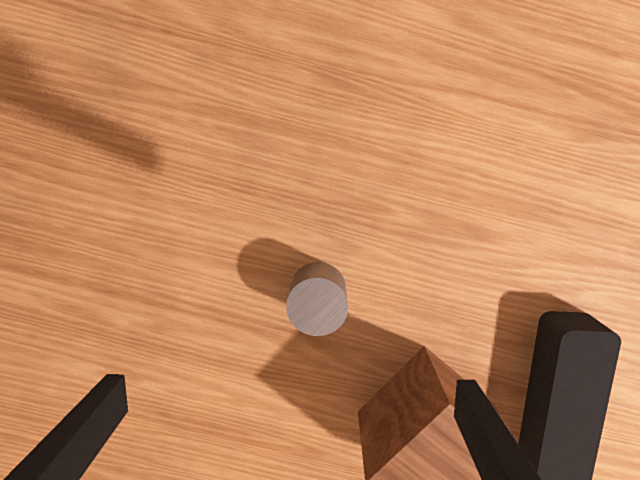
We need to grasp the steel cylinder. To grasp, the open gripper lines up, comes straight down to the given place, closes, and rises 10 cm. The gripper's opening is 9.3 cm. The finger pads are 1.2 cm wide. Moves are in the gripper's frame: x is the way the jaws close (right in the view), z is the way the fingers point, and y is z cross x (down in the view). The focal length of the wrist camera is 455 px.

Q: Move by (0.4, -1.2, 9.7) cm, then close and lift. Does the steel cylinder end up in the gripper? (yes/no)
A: no

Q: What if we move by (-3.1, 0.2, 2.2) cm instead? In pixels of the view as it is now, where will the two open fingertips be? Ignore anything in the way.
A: (62, 360) and (342, 365)
